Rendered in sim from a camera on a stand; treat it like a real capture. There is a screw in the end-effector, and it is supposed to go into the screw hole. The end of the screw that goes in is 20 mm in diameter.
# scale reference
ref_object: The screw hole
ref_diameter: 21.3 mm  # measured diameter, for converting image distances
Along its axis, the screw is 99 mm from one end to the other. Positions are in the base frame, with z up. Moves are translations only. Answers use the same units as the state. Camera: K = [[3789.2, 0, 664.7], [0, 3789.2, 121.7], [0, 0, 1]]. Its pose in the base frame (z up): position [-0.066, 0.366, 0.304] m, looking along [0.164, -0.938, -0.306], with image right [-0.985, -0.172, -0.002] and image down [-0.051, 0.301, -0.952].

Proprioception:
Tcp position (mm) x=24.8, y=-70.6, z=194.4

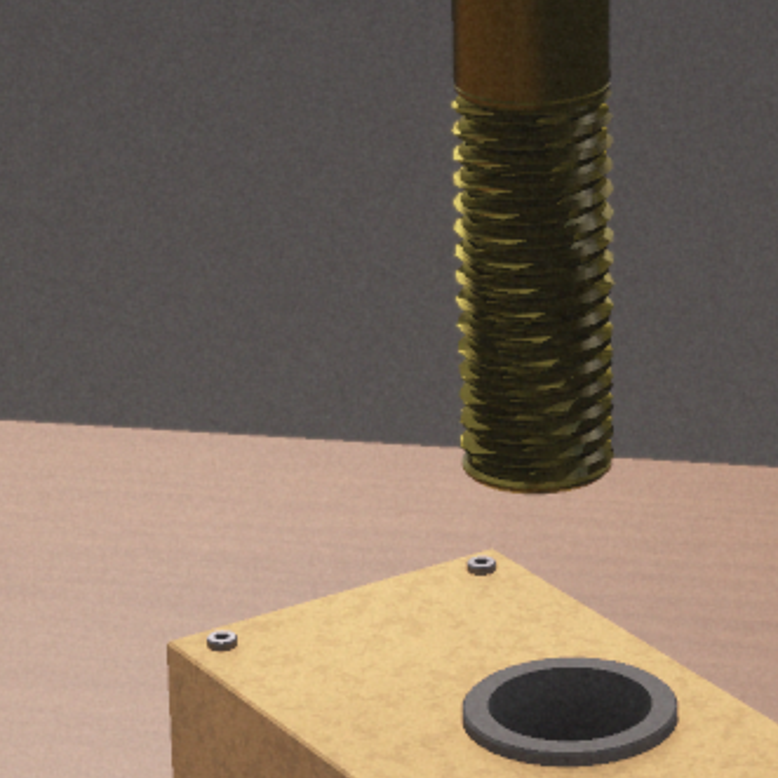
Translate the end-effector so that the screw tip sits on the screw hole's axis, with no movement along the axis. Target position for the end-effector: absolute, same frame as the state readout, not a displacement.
x=20.2, y=-67.2, z=194.4

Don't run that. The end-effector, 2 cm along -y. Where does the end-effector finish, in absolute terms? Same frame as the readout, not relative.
x=24.8, y=-90.6, z=194.4
